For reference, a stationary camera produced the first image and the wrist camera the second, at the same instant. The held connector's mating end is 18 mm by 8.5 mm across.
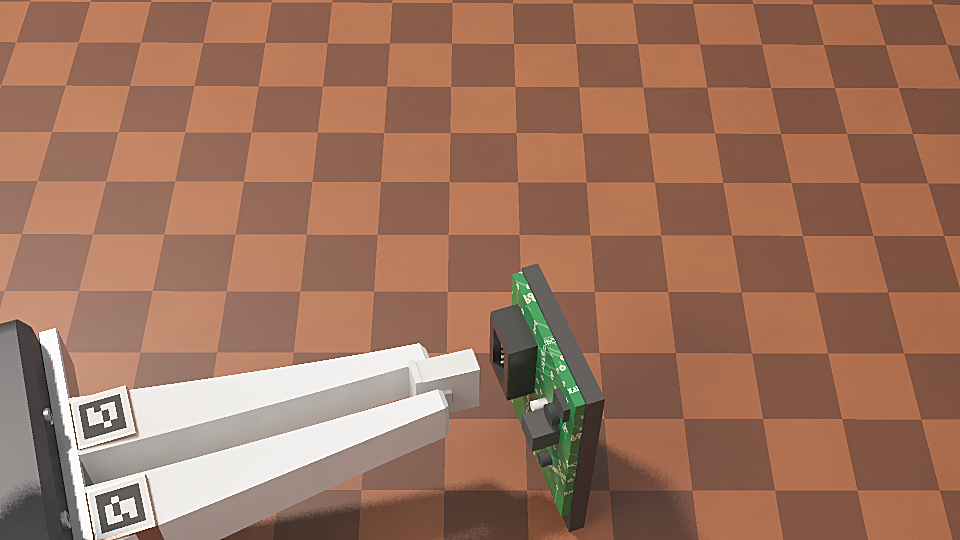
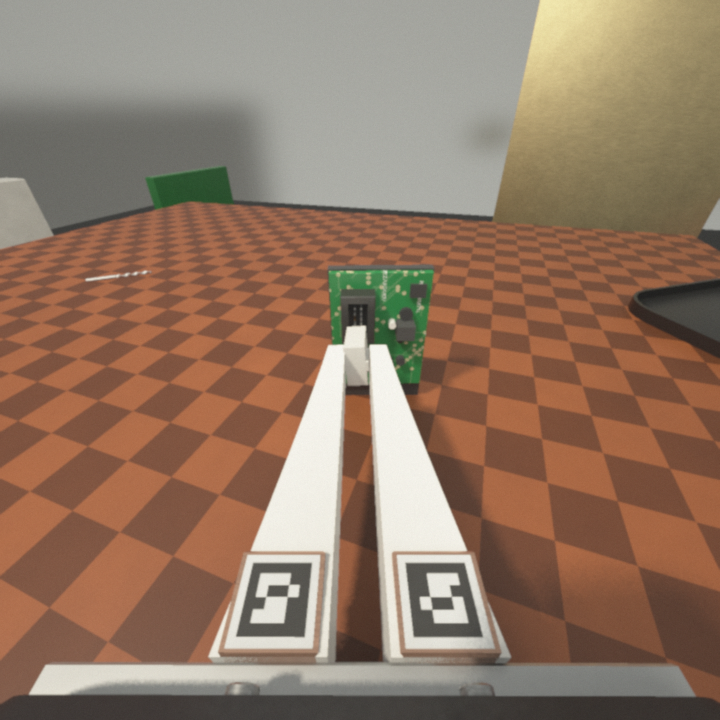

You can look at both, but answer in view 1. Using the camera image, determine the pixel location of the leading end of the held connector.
(476, 377)

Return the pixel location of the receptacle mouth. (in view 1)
(498, 357)

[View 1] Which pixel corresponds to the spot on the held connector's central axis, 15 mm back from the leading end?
(429, 388)

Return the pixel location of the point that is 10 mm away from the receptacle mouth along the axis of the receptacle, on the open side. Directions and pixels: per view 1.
(467, 366)

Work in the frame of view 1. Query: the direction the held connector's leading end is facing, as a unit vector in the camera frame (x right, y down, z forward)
[0.96, -0.20, 0.20]

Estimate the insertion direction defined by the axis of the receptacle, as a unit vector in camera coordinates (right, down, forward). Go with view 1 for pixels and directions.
[0.94, -0.26, 0.21]

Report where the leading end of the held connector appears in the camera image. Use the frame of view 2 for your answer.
(358, 342)

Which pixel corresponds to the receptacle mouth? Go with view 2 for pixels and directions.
(358, 321)

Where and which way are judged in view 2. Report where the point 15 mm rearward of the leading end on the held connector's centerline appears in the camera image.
(356, 360)

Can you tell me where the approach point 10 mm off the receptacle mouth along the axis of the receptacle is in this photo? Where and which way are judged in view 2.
(358, 332)

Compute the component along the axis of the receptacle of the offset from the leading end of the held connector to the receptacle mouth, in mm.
7

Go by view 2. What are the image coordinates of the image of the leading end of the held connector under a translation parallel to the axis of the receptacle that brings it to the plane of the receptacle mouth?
(358, 335)

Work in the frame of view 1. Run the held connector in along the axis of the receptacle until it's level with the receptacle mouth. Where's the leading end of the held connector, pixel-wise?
(498, 370)

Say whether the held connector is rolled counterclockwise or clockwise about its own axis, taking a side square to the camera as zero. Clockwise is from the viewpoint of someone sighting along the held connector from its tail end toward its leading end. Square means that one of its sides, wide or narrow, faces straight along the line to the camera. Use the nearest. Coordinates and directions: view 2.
Counterclockwise

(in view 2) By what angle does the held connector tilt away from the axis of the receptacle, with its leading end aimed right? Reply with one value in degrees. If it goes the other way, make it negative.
3

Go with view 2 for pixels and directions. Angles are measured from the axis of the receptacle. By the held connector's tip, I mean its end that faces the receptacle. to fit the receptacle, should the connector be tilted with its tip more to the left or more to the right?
left

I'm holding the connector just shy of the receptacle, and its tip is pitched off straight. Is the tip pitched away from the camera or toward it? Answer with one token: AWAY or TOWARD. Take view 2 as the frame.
AWAY

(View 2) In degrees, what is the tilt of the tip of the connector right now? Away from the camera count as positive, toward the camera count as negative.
+2°

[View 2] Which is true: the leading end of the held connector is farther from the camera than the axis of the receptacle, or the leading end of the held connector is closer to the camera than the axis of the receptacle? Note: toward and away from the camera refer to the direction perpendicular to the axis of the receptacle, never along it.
Farther

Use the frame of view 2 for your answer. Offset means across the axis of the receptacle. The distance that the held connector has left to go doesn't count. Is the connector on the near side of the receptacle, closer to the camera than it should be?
No

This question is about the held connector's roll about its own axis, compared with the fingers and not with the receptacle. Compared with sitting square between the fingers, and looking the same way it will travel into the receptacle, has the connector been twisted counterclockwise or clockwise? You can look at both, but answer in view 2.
counterclockwise

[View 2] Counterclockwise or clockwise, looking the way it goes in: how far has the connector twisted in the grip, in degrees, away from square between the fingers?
counterclockwise, 5 degrees

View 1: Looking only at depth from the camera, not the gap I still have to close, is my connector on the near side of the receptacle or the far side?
It's on the far side.
